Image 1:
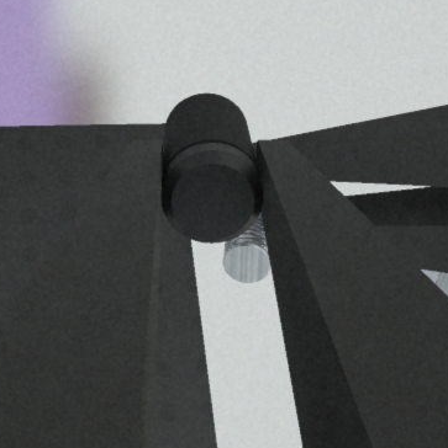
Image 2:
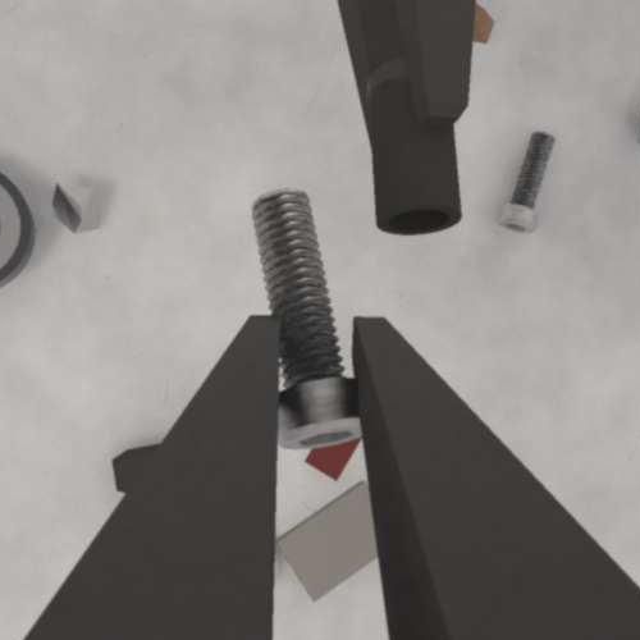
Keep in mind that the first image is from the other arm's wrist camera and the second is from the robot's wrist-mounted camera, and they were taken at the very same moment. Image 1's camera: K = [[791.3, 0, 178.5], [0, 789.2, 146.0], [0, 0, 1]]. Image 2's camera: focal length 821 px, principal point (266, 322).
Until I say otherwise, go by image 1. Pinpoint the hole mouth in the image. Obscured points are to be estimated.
(206, 133)

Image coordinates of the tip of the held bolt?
(246, 264)

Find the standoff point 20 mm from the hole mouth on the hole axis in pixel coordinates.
(203, 100)

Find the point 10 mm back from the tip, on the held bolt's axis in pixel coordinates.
(249, 236)

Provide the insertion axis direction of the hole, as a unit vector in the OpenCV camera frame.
[0.00, 0.36, -0.93]

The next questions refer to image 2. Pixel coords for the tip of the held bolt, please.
(279, 202)

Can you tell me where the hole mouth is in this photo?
(418, 221)

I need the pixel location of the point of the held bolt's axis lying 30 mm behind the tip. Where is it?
(313, 376)

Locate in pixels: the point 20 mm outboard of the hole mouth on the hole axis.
(426, 327)

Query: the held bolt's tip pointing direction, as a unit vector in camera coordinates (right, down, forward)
[-0.17, -0.93, 0.32]

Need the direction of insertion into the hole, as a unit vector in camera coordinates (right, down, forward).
[-0.03, -0.97, 0.24]

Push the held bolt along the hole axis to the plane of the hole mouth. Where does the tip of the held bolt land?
(279, 191)

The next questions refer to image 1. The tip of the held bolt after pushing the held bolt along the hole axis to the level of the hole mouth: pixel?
(247, 269)

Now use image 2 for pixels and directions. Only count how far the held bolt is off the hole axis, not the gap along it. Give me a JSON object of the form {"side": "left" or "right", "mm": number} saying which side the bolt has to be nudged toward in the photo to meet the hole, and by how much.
{"side": "right", "mm": 23.6}

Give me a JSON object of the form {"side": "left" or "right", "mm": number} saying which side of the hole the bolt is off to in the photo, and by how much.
{"side": "left", "mm": 23.6}

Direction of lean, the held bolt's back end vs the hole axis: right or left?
Right

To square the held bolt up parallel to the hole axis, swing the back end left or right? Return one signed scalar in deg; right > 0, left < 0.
-9

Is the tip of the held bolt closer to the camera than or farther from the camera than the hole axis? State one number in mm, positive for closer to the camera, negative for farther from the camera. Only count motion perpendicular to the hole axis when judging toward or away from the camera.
18.3

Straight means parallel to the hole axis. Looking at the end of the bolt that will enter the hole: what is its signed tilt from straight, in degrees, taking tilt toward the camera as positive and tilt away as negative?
-4°

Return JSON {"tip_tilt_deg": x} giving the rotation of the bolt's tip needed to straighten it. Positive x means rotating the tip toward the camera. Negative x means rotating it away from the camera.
{"tip_tilt_deg": 4}

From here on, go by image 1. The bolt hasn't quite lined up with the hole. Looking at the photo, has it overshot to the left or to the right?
It has overshot to the right.

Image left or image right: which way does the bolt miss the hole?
Image right
